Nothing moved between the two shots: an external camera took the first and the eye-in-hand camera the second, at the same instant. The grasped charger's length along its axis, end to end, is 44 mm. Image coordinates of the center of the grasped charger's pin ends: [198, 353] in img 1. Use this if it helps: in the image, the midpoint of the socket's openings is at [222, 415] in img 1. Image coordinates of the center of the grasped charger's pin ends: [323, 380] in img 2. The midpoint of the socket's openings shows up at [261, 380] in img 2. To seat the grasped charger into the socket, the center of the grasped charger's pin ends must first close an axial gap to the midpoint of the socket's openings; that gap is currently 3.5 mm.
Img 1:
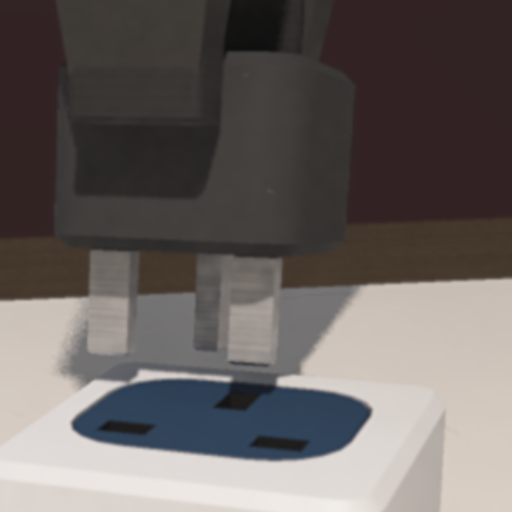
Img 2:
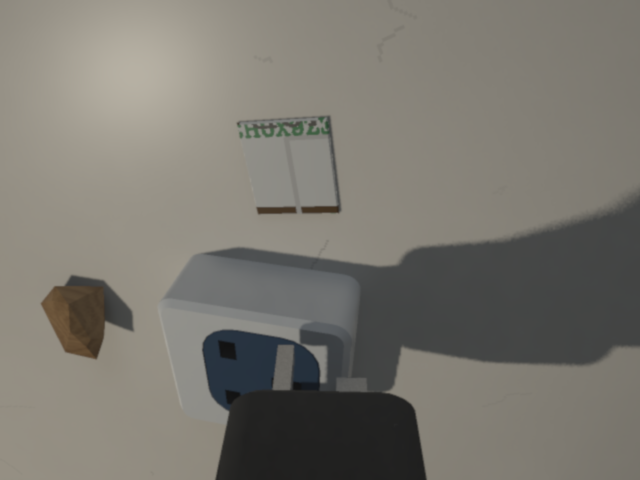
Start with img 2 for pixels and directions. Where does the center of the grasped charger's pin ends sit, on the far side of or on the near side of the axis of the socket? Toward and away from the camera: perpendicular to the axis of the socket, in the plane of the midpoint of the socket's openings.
near side
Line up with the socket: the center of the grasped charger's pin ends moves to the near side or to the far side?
far side
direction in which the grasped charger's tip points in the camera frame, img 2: [0.02, -0.58, 0.82]
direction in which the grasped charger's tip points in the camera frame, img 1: [-0.03, 0.98, 0.17]
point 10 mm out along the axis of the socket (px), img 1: [222, 347]
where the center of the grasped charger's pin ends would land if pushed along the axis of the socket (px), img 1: [198, 375]
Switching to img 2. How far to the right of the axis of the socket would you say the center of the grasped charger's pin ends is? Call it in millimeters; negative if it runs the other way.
+17
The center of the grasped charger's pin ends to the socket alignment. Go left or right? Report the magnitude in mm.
left, 17 mm
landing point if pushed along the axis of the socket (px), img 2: [325, 370]
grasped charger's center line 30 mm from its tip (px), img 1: [208, 156]
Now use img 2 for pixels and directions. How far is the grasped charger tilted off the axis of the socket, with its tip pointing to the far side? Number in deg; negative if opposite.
+2.1
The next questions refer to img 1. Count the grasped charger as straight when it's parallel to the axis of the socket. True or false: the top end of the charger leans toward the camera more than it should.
False
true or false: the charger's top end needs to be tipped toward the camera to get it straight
true
